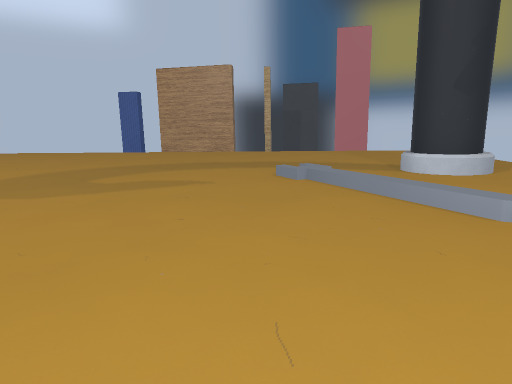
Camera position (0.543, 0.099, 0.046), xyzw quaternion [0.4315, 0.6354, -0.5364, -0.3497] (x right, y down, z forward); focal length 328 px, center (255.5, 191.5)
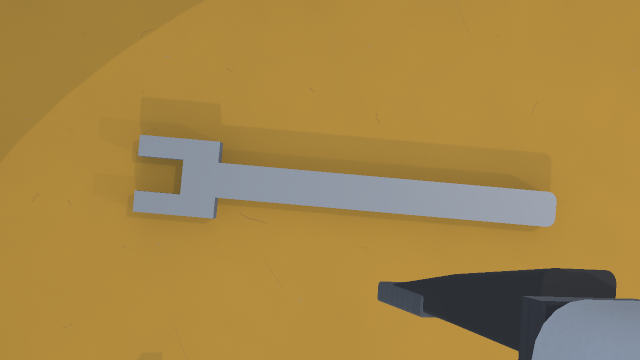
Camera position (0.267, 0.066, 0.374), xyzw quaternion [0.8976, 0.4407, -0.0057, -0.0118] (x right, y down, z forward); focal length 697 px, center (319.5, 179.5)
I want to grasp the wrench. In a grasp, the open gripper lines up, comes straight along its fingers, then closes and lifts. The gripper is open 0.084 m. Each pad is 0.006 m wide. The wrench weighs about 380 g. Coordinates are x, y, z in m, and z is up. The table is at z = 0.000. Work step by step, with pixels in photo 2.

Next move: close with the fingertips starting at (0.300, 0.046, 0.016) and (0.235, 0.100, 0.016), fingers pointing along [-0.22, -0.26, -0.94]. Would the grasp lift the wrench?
Open fingertips: (328, 272) and (333, 108)
Their height above the table: 0.016 m
Way in: clear.
Between the pads: nothing. They close 0.005 m short of it.
Answer: No
